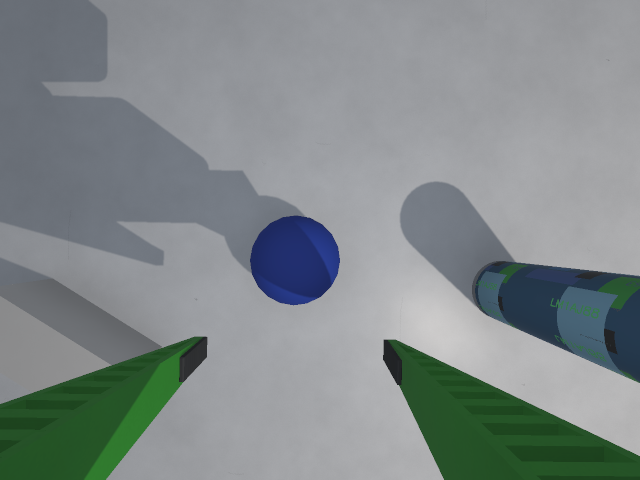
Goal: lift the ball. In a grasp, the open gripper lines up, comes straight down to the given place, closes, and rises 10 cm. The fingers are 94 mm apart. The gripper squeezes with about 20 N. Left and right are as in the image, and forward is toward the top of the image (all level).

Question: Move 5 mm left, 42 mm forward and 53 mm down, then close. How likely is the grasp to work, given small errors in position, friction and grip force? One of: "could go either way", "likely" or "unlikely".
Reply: likely
